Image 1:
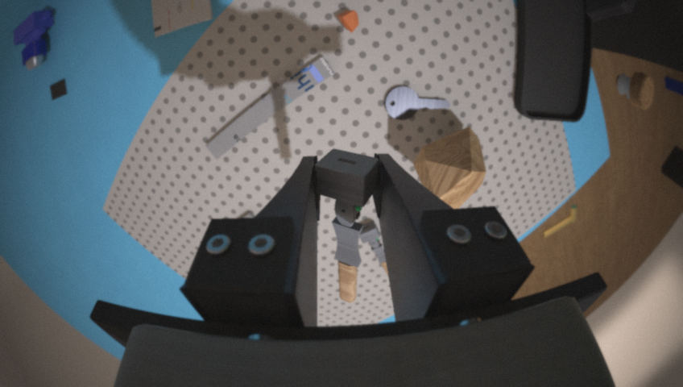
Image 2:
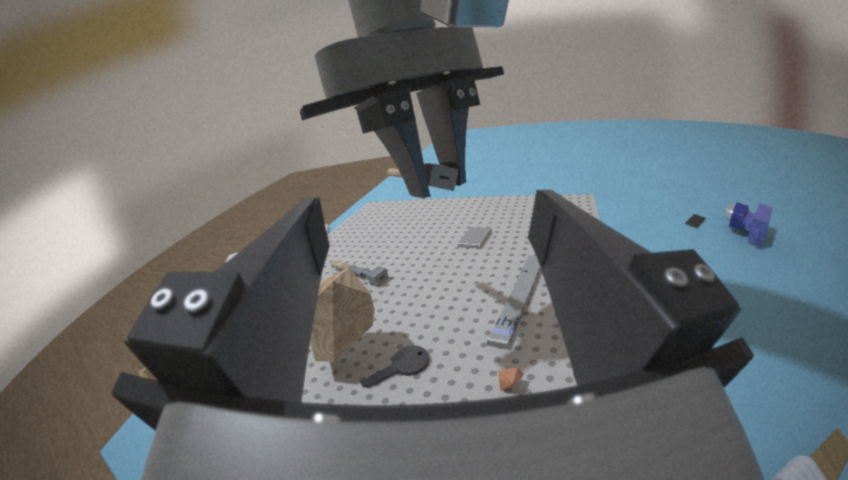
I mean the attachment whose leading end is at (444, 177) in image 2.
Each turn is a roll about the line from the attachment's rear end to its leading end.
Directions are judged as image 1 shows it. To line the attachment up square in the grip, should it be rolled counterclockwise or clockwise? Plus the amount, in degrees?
Counterclockwise, 29 deg
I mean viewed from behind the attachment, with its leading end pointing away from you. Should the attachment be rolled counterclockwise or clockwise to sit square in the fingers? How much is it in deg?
Clockwise, 29 deg
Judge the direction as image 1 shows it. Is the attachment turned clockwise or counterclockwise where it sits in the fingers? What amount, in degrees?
Clockwise, 29 deg
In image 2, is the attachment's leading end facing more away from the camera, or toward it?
Toward
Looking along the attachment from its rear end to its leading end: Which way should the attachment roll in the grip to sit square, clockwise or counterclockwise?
Clockwise
